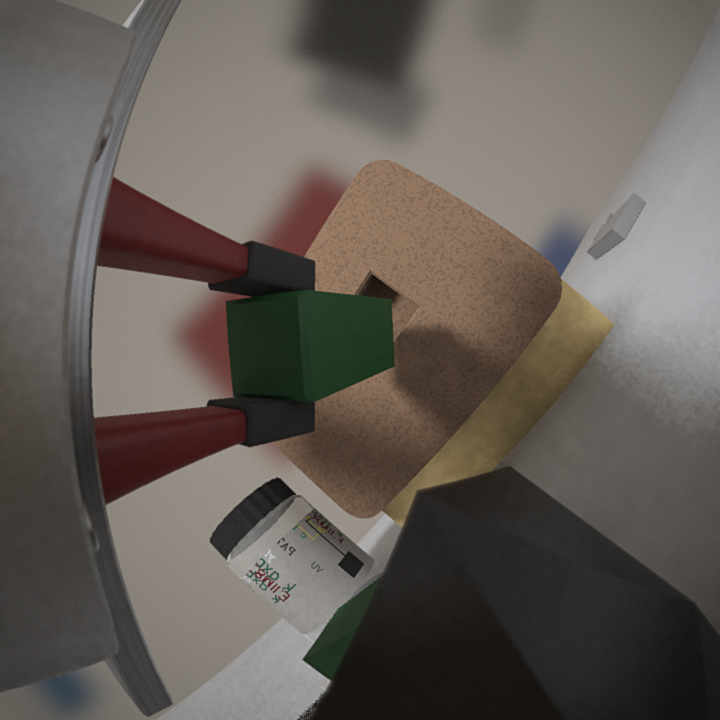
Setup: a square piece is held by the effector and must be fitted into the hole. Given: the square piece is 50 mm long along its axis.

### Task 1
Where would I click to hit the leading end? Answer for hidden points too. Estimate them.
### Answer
[363, 333]

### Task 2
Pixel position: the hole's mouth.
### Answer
[377, 314]

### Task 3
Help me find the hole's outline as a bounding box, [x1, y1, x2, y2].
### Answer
[339, 273, 417, 356]

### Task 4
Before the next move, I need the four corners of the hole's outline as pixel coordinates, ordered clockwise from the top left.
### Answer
[370, 273], [417, 308], [383, 356], [339, 320]

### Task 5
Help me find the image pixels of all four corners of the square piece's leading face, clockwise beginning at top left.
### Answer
[336, 307], [389, 303], [392, 361], [340, 362]

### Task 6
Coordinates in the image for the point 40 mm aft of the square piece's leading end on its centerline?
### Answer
[290, 344]

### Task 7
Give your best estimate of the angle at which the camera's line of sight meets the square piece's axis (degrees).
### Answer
22.9 deg

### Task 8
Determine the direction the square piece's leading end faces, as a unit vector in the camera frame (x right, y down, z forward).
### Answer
[0.39, -0.12, 0.91]

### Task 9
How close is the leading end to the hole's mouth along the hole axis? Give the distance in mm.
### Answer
20 mm

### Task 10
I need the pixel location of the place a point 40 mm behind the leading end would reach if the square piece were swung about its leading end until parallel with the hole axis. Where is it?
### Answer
[290, 344]

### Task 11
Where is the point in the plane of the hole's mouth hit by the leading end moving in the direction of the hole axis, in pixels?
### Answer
[385, 331]

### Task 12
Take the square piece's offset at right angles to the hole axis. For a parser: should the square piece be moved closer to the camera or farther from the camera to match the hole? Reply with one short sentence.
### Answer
It should be moved farther from the camera.

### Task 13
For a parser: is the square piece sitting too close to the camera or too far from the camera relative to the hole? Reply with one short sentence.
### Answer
It is too close to the camera.

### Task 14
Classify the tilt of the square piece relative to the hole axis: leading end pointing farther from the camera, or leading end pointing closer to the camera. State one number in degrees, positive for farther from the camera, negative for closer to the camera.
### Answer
0.0

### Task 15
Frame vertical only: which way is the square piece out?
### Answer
Toward the bottom

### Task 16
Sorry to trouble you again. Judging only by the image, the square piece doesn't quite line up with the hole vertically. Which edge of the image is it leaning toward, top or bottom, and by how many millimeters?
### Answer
Bottom, 6 mm
